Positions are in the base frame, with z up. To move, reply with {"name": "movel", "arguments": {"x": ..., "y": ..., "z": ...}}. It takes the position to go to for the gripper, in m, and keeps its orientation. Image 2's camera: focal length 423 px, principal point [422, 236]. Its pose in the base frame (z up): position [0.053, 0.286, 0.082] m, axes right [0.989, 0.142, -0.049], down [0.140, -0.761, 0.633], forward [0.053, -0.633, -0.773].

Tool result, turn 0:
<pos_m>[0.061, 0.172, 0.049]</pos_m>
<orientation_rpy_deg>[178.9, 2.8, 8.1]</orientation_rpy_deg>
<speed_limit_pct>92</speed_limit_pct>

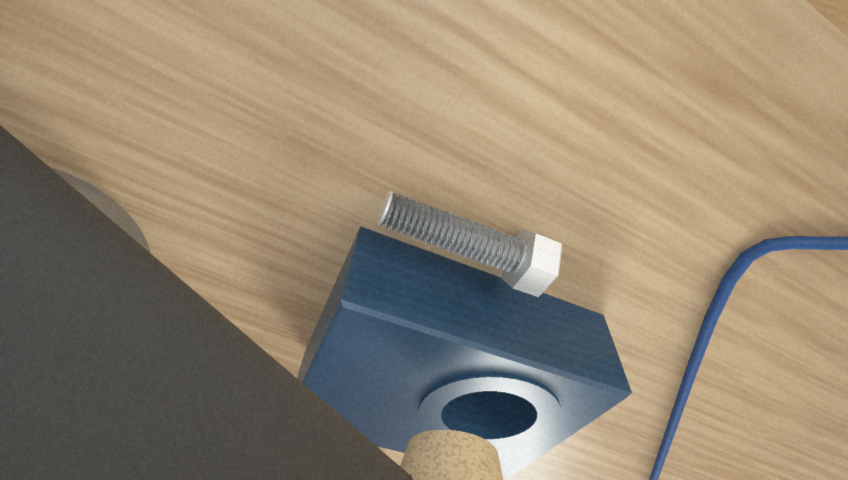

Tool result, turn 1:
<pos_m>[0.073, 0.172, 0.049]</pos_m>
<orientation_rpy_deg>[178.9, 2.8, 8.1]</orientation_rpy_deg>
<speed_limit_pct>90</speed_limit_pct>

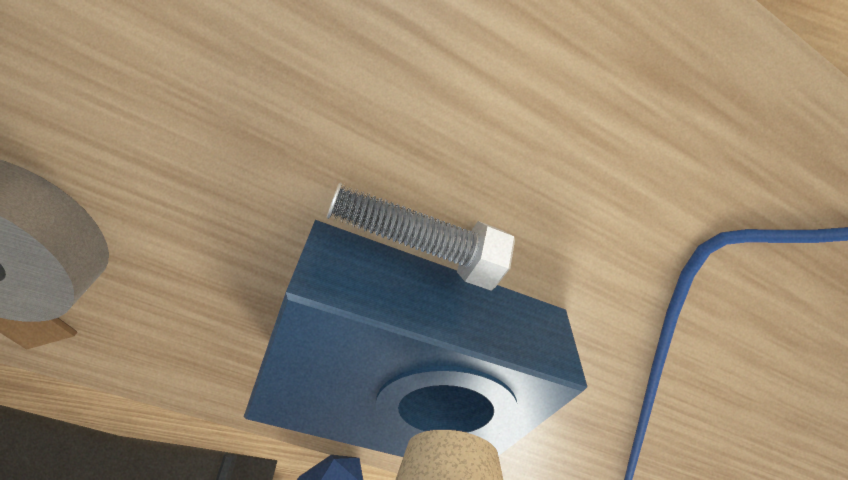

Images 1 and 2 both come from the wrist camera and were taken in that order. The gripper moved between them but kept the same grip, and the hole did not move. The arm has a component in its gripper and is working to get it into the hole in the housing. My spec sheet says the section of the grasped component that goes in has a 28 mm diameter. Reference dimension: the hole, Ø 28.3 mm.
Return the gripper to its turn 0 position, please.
{"name": "movel", "arguments": {"x": 0.061, "y": 0.172, "z": 0.049}}

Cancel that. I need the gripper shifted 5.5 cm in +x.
{"name": "movel", "arguments": {"x": 0.128, "y": 0.172, "z": 0.049}}

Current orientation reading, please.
[178.9, 2.8, 8.1]
